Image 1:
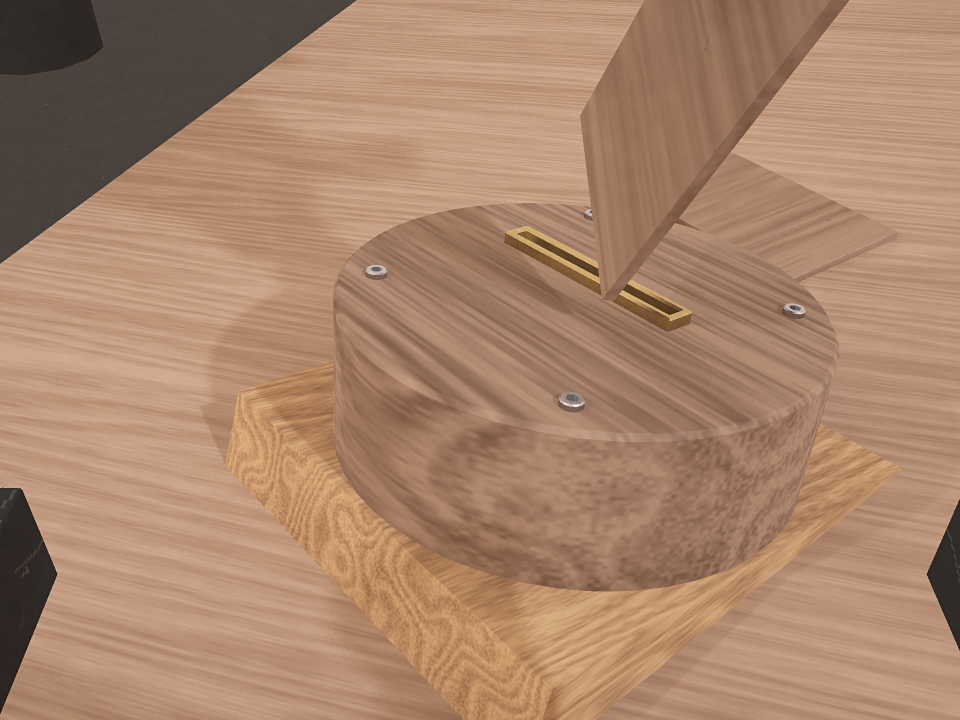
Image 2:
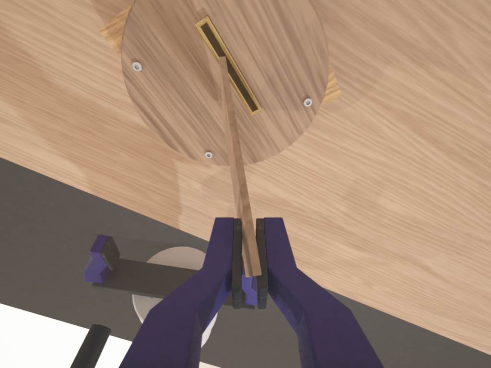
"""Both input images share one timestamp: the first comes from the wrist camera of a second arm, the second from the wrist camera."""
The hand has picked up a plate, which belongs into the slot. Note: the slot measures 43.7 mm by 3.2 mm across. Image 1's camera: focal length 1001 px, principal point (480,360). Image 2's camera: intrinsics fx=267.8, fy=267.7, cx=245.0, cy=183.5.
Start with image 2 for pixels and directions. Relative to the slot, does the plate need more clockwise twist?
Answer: No.
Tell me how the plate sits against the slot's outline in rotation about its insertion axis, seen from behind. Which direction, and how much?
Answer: Clockwise, 31 degrees
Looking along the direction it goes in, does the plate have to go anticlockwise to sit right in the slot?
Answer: Yes
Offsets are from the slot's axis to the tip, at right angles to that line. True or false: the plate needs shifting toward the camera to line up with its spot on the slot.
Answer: True
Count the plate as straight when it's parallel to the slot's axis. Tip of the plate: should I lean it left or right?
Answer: Right.
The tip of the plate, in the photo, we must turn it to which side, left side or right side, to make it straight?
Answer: right
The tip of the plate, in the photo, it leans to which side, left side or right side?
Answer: left
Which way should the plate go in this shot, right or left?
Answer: It should go right.
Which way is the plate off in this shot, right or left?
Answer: It's off to the left.
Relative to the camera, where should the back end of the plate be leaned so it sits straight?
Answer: Toward the camera
